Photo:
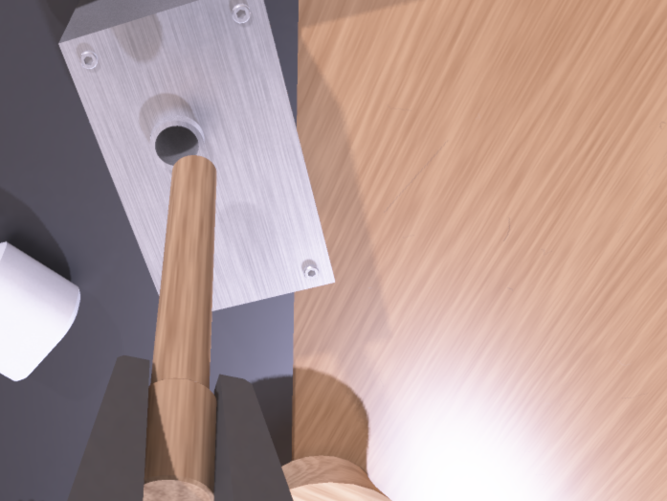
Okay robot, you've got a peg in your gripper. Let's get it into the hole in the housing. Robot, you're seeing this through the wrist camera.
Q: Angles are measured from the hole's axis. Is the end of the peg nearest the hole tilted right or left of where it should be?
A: right

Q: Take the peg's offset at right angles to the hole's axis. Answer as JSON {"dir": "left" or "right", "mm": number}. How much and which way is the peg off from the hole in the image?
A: {"dir": "right", "mm": 4.4}

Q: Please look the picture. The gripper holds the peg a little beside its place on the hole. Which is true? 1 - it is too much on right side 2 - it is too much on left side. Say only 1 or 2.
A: 1

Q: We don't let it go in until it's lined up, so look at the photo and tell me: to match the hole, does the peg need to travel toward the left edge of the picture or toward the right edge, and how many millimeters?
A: Toward the left edge, 4.4 mm

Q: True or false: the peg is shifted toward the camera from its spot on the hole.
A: False

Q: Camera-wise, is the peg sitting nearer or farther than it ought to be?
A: farther

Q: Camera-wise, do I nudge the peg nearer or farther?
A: nearer

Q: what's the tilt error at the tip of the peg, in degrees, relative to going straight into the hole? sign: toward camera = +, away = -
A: +11°

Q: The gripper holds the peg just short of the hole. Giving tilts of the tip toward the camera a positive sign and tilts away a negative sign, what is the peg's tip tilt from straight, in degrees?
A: +11°
